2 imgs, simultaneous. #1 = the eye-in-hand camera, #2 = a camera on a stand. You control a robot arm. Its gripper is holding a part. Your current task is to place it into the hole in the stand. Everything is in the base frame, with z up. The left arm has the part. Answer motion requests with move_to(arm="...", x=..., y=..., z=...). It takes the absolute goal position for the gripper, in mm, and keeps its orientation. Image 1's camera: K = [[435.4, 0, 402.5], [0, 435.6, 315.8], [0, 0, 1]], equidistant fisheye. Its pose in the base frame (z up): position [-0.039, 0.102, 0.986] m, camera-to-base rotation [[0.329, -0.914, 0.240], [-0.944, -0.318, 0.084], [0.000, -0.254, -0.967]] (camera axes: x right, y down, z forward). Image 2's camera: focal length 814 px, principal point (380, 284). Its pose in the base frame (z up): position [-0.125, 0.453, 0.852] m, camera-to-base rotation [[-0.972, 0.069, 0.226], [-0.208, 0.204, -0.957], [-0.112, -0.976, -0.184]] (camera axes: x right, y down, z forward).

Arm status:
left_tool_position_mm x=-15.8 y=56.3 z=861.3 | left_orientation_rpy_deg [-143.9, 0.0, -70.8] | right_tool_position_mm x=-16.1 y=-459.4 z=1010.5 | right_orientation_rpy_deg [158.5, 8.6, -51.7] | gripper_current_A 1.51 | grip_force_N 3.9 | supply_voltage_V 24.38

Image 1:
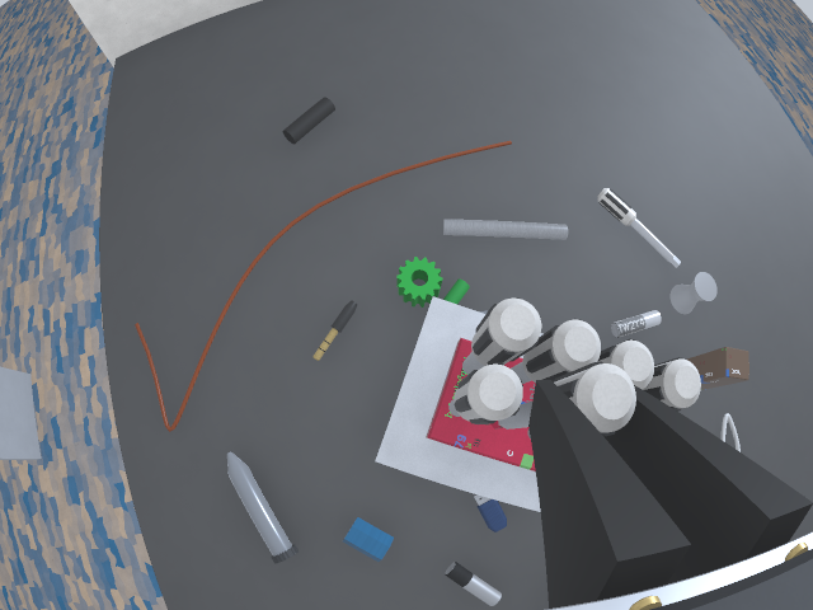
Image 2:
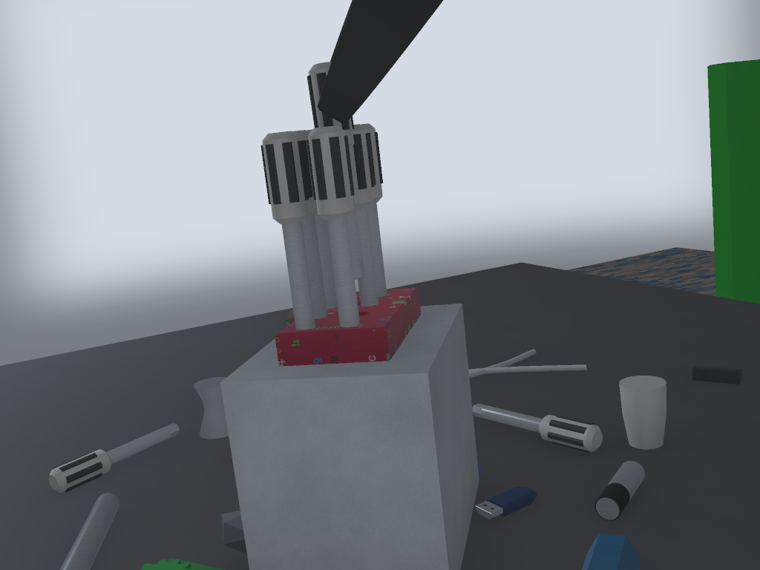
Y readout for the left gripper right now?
56.3 mm

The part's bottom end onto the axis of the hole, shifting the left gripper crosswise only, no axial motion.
move_to(arm="left", x=-15.8, y=56.3, z=861.3)

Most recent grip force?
3.9 N

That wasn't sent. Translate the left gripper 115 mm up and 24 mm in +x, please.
move_to(arm="left", x=8.2, y=56.3, z=976.3)
